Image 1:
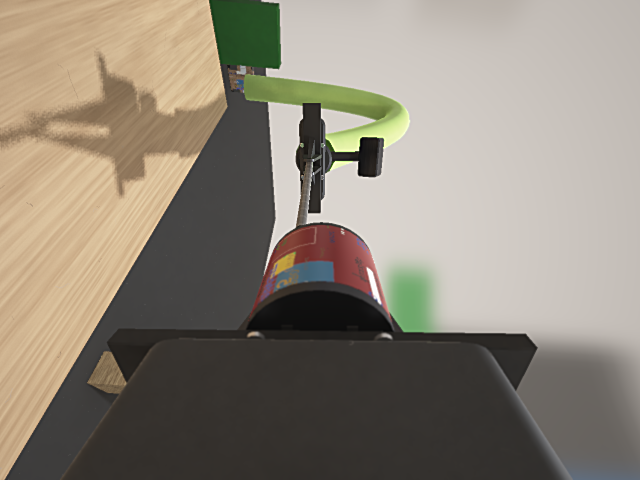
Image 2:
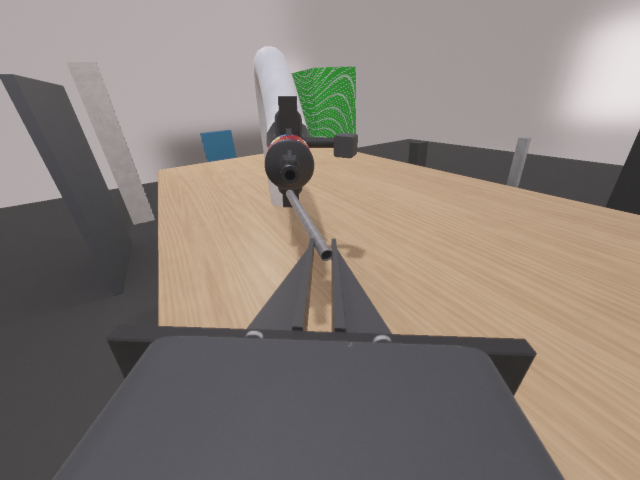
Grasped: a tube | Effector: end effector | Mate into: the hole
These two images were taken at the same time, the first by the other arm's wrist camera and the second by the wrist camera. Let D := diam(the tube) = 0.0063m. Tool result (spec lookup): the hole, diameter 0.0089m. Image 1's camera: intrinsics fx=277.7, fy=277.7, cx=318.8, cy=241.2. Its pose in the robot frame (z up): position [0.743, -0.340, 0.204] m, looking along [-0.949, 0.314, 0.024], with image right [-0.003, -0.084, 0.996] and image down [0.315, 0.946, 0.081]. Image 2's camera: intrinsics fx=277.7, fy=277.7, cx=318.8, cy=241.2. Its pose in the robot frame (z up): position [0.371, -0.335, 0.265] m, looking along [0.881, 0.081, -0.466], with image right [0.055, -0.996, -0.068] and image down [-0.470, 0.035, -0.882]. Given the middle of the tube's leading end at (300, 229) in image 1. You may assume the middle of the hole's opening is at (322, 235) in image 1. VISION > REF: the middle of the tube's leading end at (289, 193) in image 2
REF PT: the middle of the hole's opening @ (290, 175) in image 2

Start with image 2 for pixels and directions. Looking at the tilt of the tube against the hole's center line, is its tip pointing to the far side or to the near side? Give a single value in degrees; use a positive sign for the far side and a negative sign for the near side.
0
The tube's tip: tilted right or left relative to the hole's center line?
Left
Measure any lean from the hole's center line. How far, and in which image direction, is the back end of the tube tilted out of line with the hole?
9° to the right
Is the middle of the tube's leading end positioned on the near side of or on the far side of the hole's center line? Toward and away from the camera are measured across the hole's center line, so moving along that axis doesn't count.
Far side
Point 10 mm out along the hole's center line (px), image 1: (322, 227)
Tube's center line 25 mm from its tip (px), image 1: (303, 208)
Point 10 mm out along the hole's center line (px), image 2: (290, 178)
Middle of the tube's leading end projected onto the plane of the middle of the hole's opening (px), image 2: (289, 190)
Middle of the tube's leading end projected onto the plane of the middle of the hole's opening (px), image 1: (299, 236)
